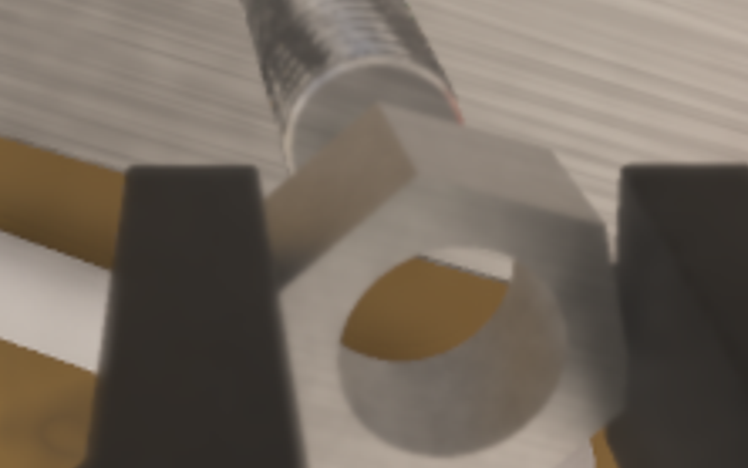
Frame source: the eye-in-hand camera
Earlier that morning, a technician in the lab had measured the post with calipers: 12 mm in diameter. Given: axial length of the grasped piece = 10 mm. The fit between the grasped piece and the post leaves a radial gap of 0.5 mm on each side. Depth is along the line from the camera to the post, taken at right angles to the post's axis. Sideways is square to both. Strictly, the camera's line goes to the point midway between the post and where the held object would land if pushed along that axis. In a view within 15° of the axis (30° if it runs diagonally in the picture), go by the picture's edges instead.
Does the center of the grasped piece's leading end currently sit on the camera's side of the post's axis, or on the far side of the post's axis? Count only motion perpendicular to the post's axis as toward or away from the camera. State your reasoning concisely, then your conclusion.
Leading end at x=408, y=265, post at x=375, y=143
Gap along the axis ≈ 7.7 mm
Pushed straight on, it lands at x=386, y=207
Its miss has a component of 64.1 px away from the camera
Scale that way ≈ 14.36 px/mm
Offset = 64.1 / 14.36 = 4.5 mm
=> far side
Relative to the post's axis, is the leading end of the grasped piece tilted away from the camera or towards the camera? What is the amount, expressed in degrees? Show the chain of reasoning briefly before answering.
If it were straight, the grasped piece would be seen about 29° from end-on
It's seen about 31° from end-on
Its rear end leans 31 - 29 = 2° away from the camera, so its leading end points towards the camera
=> 2° towards
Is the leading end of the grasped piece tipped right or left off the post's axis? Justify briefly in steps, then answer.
Leading end at x=408, y=265
10 mm back along its center line: x=451, y=351
If it were straight, that would be at x=440, y=352
The difference has a component of 10.6 px right
At about 18.09 px/mm, that's 10.6 / 18.09 = 0.6 mm
Its rear end leans asin(0.6 / 10) = 3° that way, so its leading end points left
=> left
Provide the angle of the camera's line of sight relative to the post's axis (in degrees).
26
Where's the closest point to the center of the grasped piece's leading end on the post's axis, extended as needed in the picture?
x=396, y=197
